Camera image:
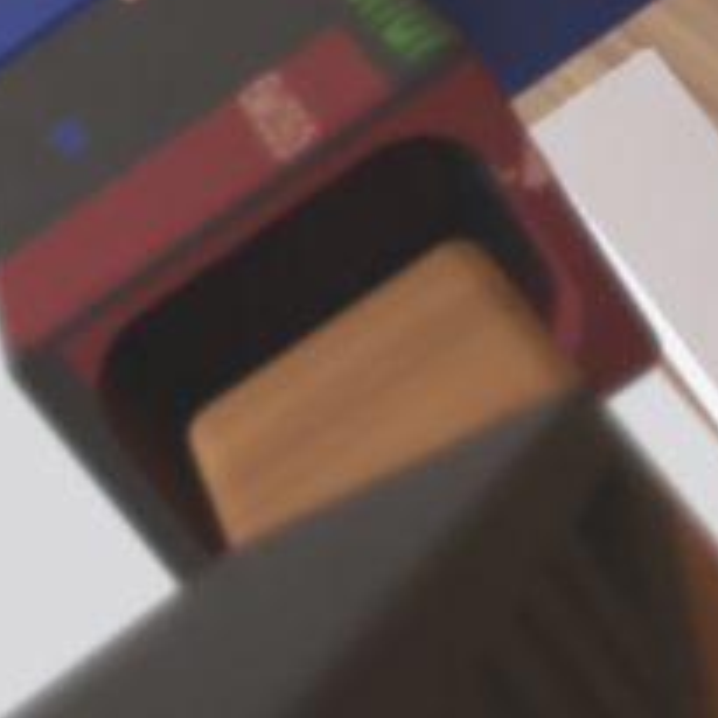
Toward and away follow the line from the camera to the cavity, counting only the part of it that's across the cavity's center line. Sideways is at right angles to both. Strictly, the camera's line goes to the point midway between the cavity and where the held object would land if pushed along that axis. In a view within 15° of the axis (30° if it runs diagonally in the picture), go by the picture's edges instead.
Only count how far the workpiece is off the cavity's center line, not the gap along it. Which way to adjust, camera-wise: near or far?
Near.

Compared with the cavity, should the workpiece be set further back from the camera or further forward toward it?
Further forward

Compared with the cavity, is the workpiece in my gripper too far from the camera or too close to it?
It's too far from the camera.
